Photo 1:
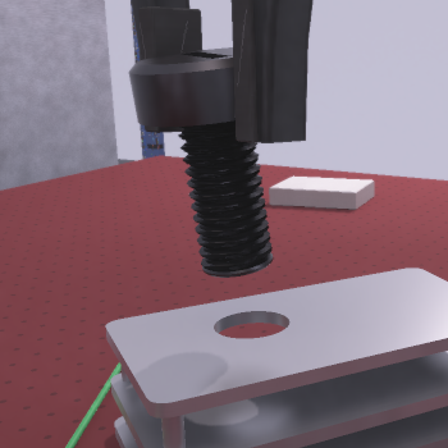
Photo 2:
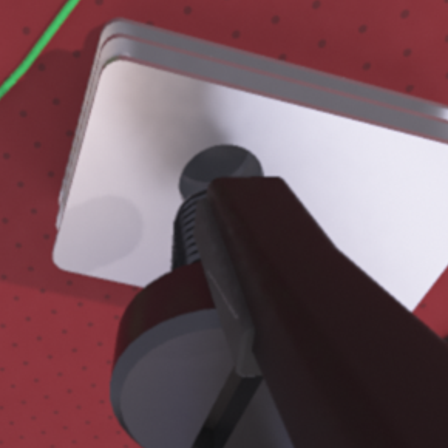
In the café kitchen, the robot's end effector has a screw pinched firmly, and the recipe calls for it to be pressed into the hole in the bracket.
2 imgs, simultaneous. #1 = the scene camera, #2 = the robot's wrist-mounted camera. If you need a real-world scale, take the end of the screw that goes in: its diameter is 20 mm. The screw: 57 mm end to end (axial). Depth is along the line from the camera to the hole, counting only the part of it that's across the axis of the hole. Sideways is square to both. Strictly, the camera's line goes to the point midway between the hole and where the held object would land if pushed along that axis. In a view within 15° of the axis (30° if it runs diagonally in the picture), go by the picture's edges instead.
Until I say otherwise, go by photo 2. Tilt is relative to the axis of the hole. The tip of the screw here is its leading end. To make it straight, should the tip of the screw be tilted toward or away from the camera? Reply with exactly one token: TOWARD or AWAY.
TOWARD
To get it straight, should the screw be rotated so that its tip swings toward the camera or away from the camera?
Toward the camera
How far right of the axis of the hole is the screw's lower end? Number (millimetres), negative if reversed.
-3.3
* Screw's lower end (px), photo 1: x=238, y=265
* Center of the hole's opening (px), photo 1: x=252, y=324
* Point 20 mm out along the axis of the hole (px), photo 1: x=248, y=256
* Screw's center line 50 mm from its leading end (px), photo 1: x=209, y=83
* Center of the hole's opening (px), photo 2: x=220, y=183
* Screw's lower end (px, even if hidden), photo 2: x=216, y=222
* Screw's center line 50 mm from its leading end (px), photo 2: x=225, y=377
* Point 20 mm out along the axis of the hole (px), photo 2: x=233, y=226
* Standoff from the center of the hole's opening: 18.3 mm
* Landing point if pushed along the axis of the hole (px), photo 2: x=206, y=183
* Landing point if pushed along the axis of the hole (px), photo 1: x=241, y=327
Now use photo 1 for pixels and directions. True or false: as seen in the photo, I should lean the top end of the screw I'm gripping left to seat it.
False
